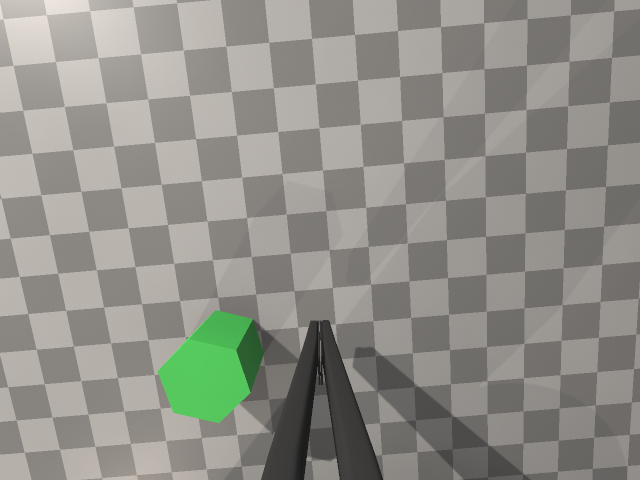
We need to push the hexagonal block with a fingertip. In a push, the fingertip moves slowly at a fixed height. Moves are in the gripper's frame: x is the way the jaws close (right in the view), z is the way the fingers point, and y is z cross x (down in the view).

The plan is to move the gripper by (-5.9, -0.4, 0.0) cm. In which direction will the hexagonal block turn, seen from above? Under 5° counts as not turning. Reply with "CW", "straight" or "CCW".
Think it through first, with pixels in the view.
The push goes from (319, 332) to (206, 326).
In the view, it goes mostly left.
The center of mass is at (217, 361).
The push's line passes above the center of mass.
Pushing left, above the center of mass, turns it counterclockwise.
Answer: CCW
